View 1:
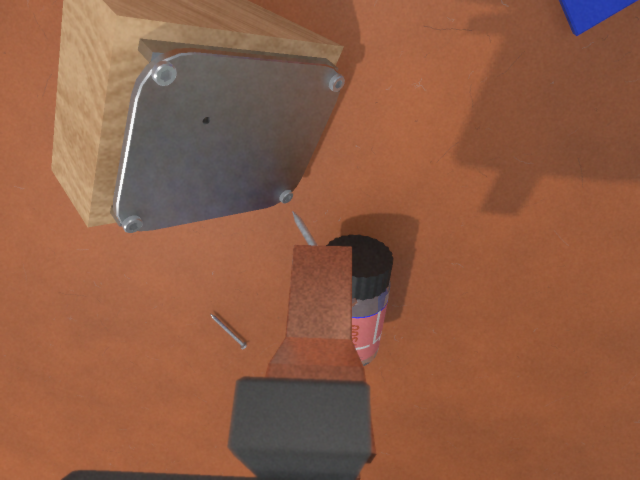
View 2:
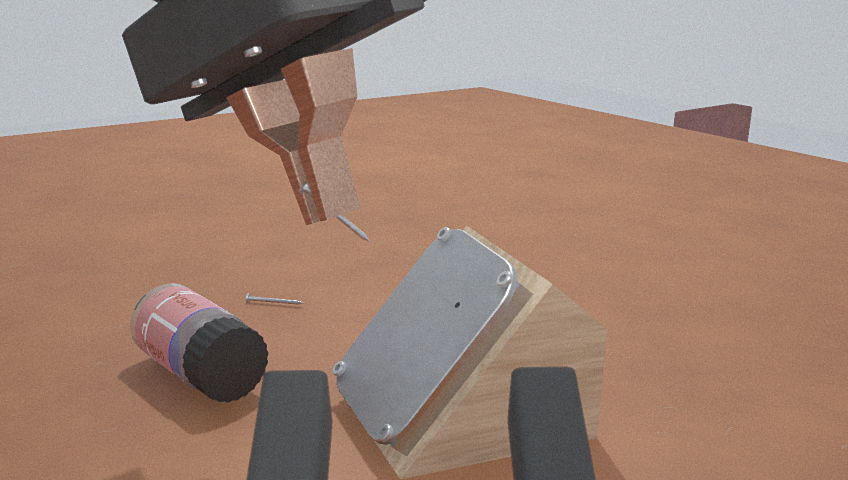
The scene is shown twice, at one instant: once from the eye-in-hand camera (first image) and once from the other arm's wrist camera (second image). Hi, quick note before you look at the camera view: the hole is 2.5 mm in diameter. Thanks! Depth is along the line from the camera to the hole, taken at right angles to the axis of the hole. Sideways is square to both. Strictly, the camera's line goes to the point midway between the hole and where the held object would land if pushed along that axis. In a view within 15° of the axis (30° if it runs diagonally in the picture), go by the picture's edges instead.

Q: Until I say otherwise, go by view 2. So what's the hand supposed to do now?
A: Swing the gripped pin's rear end 3° toward the bottom of the picture and 12° nearer to the camera, pivoting on its leading end. Then slide it straight in.
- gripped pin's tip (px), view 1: [292, 211]
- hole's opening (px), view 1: [206, 120]
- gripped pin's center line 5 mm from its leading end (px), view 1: [302, 227]
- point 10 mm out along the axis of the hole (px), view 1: [225, 140]
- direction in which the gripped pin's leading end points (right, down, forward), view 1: [-0.49, -0.81, 0.31]
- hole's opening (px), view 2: [457, 305]
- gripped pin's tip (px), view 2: [370, 241]
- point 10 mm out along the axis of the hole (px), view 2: [437, 289]
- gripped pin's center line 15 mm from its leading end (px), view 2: [334, 211]
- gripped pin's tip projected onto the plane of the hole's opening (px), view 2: [456, 306]
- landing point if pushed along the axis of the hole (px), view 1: [208, 119]
